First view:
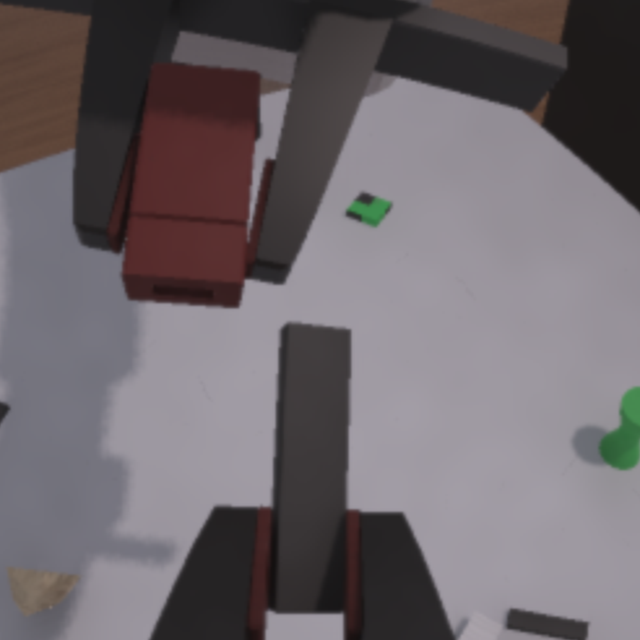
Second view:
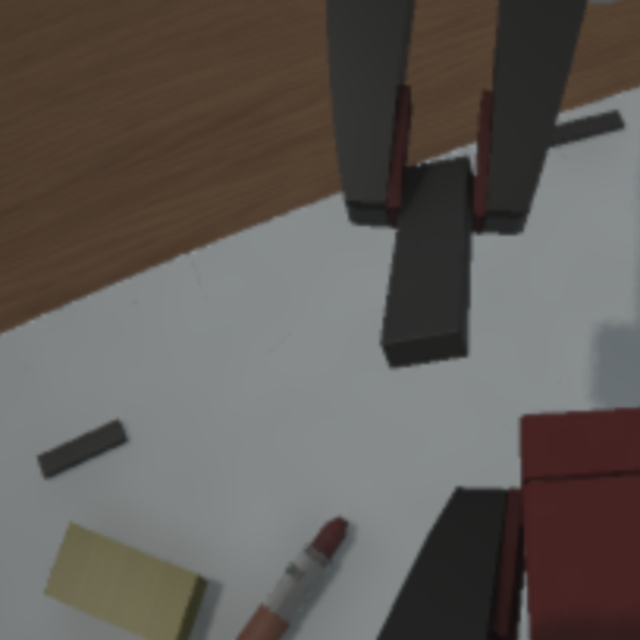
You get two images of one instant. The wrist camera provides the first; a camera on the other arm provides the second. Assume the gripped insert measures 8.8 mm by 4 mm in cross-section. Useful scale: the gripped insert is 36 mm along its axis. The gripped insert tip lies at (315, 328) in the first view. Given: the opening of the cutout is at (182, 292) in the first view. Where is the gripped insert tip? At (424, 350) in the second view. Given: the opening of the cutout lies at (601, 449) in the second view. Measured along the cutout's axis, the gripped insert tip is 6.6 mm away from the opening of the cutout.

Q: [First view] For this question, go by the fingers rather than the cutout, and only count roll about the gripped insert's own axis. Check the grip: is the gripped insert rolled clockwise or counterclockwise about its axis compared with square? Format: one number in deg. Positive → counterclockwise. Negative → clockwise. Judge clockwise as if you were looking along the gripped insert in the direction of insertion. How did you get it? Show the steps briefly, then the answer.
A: Across its tip, its midline runs from (283, 325) to (347, 332)
Square in the fingers, that would run from (282, 327) to (349, 330)
So it's rolled about 16° clockwise
=> -16
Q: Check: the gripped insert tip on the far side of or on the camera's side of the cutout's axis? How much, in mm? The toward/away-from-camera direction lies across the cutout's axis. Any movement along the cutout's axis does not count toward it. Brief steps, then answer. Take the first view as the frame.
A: The first view: tip at (315, 328), cutout at (182, 292)
The second view: tip at (424, 350), cutout at (601, 449)
Let g be the gap along the axis, d the offset away from the first view's camera, and s the offset to the right in the first view
s ≈ 18.6 mm
In the first view it looks 3.2 mm out along the axis: 0.95 g + 0.3 d - 0.03 s = 3.2
In the second view it looks 12.4 mm out along the axis: 0.75 g - 0.66 d + 0.09 s = 12.4
Solving: g = 6.7 mm, d = -8.7 mm
=> Camera's side, 8.7 mm
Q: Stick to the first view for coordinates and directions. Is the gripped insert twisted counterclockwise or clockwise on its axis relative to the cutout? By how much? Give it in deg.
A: Clockwise, 8°
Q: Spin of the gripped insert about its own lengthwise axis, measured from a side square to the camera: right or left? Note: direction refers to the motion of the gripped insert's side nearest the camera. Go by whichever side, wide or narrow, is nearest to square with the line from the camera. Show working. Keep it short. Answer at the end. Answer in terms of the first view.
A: Across its tip, its midline runs from (283, 325) to (347, 332)
Square to the camera, that would run from (282, 327) to (349, 330)
So it's rolled about 16° right
=> Right
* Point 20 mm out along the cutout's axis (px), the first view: (171, 430)
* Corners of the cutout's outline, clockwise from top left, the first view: (151, 285), (214, 290), (213, 298), (152, 294)
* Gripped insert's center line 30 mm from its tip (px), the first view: (307, 561)
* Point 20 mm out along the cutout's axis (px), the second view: (586, 328)
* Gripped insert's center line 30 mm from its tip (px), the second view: (438, 197)
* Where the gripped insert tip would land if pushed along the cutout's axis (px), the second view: (420, 395)
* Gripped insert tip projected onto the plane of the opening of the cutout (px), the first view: (317, 280)
